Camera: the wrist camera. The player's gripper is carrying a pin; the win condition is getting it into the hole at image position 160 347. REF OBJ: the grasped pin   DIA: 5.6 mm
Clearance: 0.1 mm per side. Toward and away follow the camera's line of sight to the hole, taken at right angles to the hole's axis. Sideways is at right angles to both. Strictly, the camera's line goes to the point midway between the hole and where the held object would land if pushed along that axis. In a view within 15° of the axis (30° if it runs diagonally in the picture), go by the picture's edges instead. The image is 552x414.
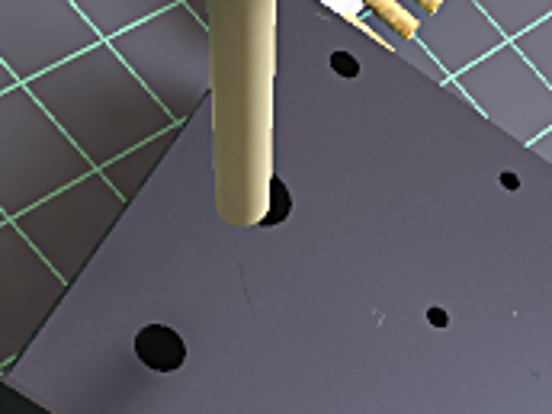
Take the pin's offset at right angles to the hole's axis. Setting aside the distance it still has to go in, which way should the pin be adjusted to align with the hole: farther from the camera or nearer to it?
Nearer
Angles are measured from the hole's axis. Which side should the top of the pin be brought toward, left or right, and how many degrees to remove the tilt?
Right, 16°
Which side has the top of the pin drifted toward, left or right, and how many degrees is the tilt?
Left, 16°
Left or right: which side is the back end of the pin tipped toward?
Left
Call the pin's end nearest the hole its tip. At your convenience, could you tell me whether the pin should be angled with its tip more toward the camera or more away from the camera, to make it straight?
Toward
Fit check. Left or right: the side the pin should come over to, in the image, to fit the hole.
Left
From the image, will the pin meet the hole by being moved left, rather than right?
Yes
